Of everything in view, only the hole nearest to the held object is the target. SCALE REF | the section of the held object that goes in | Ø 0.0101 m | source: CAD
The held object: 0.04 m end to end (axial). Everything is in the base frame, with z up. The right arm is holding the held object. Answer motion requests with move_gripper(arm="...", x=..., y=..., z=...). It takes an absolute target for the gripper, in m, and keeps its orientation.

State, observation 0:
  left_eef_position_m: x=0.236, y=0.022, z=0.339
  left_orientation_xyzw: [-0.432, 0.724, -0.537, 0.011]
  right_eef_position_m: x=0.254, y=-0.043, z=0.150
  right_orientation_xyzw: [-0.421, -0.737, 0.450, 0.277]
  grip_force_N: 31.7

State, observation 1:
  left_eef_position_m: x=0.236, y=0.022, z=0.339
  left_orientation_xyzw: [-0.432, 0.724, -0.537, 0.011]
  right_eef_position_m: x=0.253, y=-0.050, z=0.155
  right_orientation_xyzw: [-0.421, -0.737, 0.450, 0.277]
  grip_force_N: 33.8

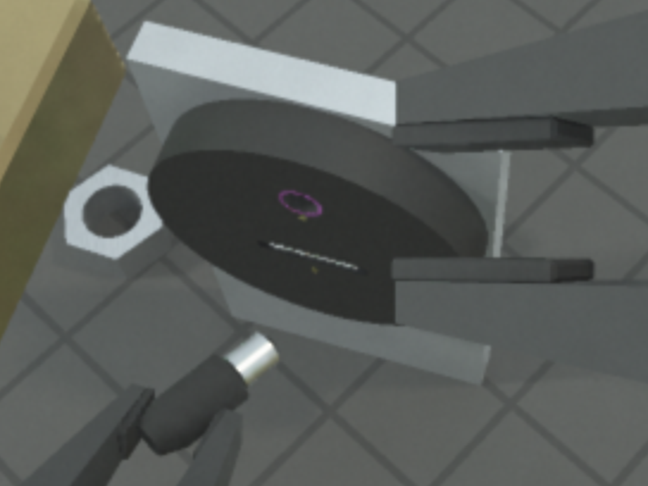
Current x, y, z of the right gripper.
x=0.253, y=-0.050, z=0.155
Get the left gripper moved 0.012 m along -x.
move_gripper(arm="left", x=0.224, y=0.022, z=0.339)
